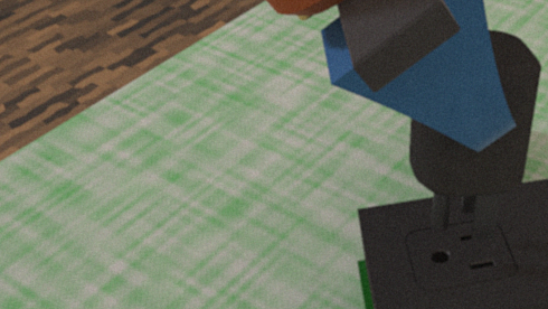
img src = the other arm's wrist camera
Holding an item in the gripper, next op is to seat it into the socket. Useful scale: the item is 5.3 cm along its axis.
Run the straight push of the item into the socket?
No. Tilt the item's rear end 6° to the left and 4° toward the viewer, pivoting on its tip. Then push it straight in.

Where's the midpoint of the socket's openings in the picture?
(459, 252)

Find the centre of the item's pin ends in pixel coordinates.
(459, 226)

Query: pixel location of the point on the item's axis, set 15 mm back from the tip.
(464, 181)

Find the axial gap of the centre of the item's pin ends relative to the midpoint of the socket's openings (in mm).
10.2

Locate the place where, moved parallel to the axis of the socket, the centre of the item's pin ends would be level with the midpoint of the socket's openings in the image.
(460, 252)
